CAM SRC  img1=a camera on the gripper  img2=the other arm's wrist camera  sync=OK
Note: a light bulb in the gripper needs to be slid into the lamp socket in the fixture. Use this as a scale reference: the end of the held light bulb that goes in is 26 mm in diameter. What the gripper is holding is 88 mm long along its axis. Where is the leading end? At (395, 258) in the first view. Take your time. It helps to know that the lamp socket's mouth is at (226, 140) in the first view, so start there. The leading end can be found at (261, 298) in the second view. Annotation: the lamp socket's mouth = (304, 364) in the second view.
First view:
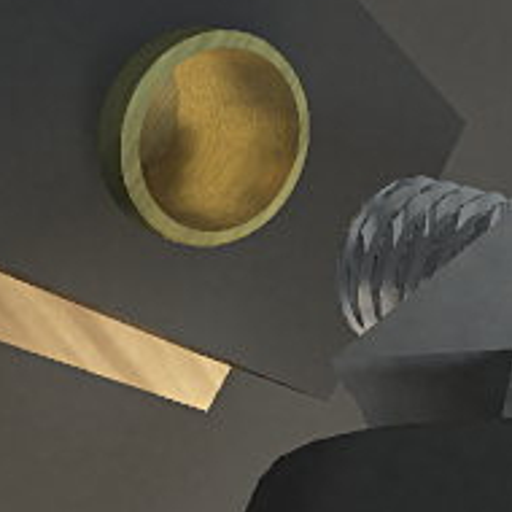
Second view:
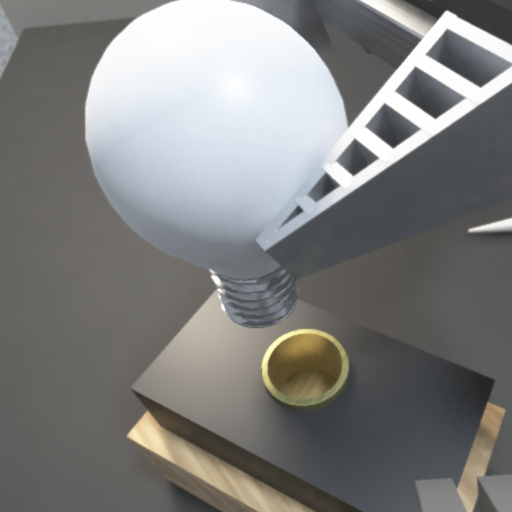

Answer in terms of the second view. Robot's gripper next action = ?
Move the light bulb 10.0 mm right and 16.0 mm toward the camera. Then slide it straight in.
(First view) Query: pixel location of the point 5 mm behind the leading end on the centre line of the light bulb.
(422, 265)
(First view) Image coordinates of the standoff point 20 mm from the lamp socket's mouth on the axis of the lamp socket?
(336, 168)
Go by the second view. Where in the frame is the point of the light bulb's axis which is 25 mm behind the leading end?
(249, 246)
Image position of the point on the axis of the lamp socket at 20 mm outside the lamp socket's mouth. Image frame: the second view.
(299, 332)
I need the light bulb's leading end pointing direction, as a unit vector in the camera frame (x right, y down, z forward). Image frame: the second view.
[-0.01, 0.60, 0.80]
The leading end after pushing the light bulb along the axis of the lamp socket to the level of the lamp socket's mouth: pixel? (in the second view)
(270, 334)
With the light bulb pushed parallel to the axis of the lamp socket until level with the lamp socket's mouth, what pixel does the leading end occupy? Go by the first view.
(287, 227)
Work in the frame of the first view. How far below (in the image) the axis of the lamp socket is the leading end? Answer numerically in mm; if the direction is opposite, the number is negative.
10.0
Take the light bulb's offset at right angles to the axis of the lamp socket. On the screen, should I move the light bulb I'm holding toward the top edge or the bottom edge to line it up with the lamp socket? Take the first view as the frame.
top
